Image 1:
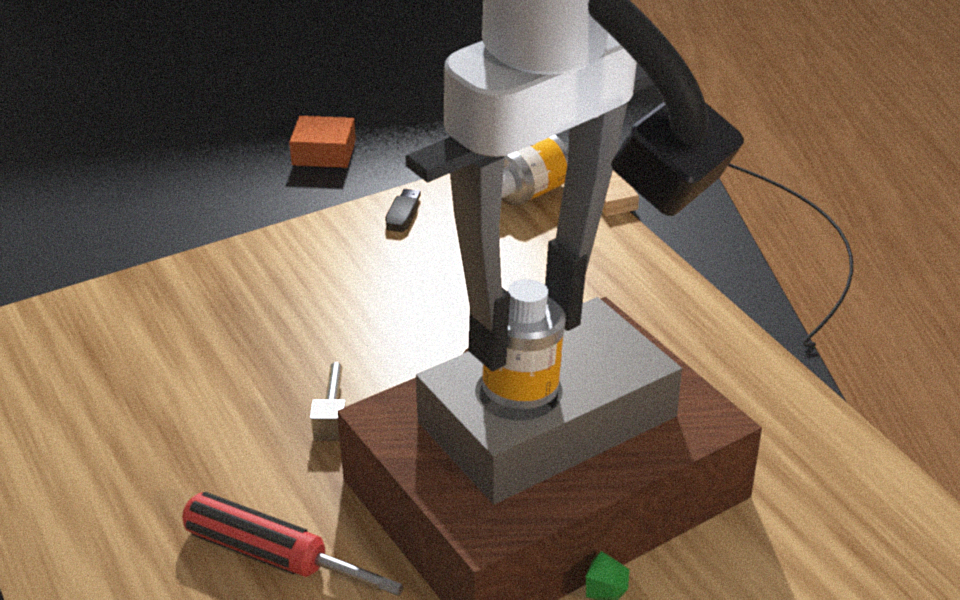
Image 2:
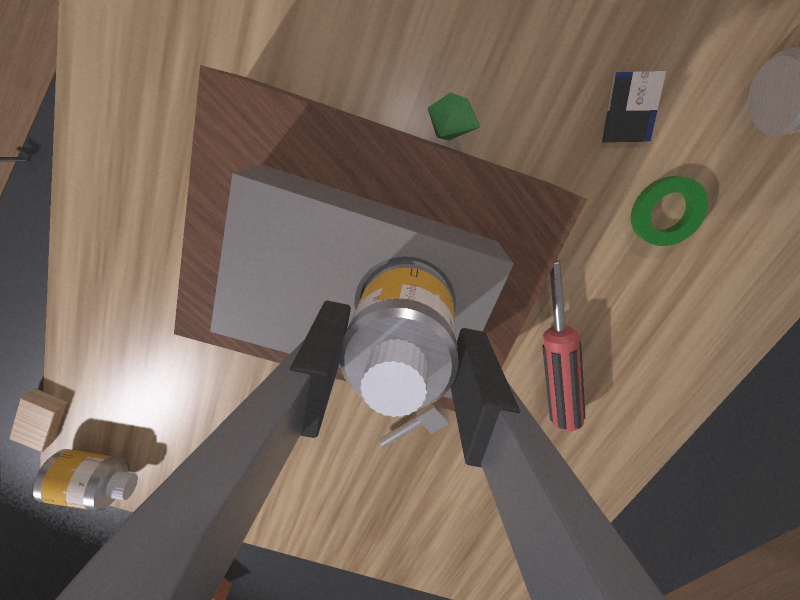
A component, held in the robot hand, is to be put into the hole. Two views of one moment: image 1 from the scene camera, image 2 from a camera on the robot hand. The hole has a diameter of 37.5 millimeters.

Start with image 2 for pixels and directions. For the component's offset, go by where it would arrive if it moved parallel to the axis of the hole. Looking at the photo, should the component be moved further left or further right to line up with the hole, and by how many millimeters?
Further left, 1 mm
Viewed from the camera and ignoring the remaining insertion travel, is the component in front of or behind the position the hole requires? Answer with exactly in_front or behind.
in_front
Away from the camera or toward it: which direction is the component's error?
Toward the camera.
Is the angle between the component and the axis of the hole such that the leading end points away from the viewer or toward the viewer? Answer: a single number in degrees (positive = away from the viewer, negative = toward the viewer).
1
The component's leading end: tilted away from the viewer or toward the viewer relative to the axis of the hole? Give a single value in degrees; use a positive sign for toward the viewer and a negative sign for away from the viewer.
-1
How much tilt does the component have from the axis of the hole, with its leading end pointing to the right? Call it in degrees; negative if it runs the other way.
4
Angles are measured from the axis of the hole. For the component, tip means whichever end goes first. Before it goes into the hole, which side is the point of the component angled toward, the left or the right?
It's angled toward the right.
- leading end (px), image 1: (519,387)
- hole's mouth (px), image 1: (518,390)
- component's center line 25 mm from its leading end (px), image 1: (523,345)
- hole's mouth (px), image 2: (405,305)
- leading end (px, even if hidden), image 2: (407,305)
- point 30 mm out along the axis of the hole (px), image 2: (404,342)
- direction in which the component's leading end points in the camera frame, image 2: [0.09, -0.39, 0.92]
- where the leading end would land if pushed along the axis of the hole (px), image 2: (407,302)
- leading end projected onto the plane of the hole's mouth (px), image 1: (519,393)
